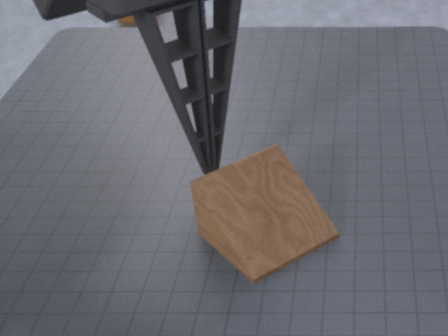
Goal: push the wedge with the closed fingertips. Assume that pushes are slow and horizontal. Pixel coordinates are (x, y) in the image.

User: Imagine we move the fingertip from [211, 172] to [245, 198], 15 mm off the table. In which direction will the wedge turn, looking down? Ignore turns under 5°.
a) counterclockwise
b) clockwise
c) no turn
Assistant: c
